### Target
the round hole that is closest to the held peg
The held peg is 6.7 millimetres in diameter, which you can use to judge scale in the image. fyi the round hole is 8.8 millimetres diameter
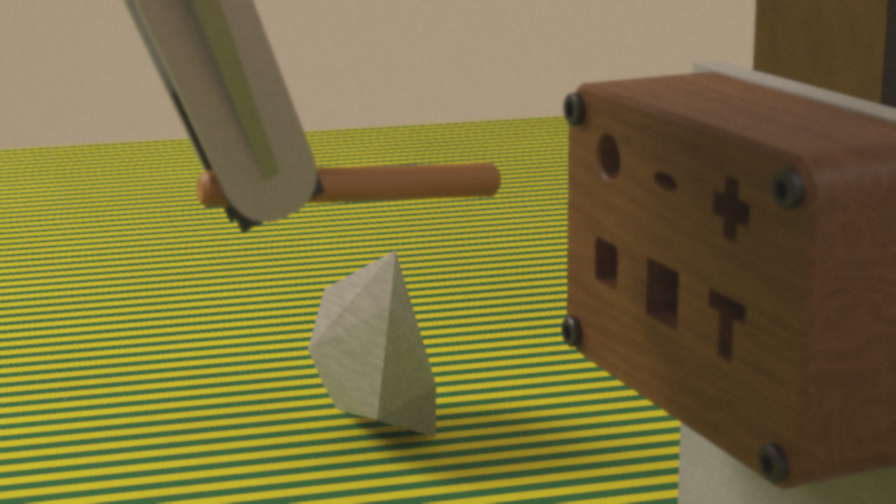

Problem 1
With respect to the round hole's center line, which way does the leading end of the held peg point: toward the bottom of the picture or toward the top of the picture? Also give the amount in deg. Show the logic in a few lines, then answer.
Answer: Leading end at [496, 179]
50 mm back along its center line: [248, 187]
If it were straight, that would be at [248, 208]
The difference has a component of 20.5 px toward the top of the picture
At about 5.46 px/mm, that's 20.5 / 5.46 = 3.8 mm
Its back end leans asin(3.8 / 50) = 4° that way, so its leading end points toward the bottom of the picture
=> 4 deg down

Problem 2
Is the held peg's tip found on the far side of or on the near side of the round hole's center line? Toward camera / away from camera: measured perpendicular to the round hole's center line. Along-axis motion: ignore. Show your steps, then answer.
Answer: Leading end at [496, 179], round hole at [608, 157]
Gap along the axis ≈ 22.0 mm
Pushed straight in, it lands at [595, 168]
Its miss has a component of 14.0 px to the far side
Scale that way ≈ 2.37 px/mm
Offset = 14.0 / 2.37 = 5.9 mm
=> far side

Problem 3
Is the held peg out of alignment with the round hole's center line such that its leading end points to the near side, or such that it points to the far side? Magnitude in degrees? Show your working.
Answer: Leading end at [496, 179]
50 mm back along its center line: [248, 187]
If it were straight, that would be at [248, 208]
The difference has a component of 1.5 px to the near side
At about 1.41 px/mm, that's 1.5 / 1.41 = 1.1 mm
Its back end leans asin(1.1 / 50) = 1° that way, so its leading end points to the far side
=> 1 deg to the far side
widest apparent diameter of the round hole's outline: 44 px
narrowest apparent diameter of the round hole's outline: 21 px
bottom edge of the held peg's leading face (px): [496, 191]
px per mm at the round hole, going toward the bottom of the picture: 5.1
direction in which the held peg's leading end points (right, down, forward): [0.92, -0.05, 0.40]
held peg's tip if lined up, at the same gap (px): [507, 169]
